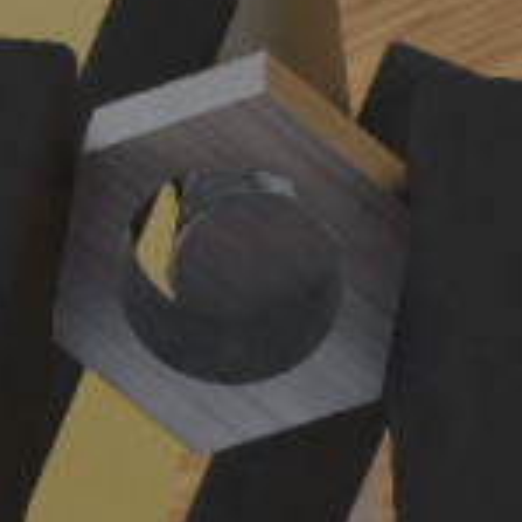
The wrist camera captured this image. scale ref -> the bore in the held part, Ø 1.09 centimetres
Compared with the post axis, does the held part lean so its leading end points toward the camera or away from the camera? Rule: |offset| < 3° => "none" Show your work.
Leading end at [234, 220]
10 mm back along its center line: [229, 288]
If it were straight, that would be at [228, 281]
The difference has a component of 6.7 px away from the camera
At about 20.62 px/mm, that's 6.7 / 20.62 = 0.3 mm
Its tail end leans asin(0.3 / 10) = 2° that way, so its leading end points toward the camera
So: none
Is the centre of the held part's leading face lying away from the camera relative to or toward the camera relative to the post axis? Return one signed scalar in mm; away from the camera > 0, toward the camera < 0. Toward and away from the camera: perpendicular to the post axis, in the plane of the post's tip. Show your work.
Leading end at [234, 220], post at [259, 282]
Gap along the axis ≈ 0.4 mm
Pushed straight on, it lands at [234, 218]
Its miss has a component of 61.8 px toward the camera
Scale that way ≈ 18.61 px/mm
Offset = 61.8 / 18.61 = 3.3 mm
So: -3.3
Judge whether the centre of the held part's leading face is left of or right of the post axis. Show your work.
Leading end at [234, 220], post at [259, 282]
Gap along the axis ≈ 0.4 mm
Pushed straight on, it lands at [234, 218]
Its miss has a component of 29.3 px left
Scale that way ≈ 19.34 px/mm
Offset = 29.3 / 19.34 = 1.5 mm
So: Left
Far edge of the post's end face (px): [252, 370]
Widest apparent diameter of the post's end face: 185 px
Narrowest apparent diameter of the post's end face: 176 px
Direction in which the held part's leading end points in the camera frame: [0.07, -0.19, 0.98]
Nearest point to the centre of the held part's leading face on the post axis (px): [259, 285]
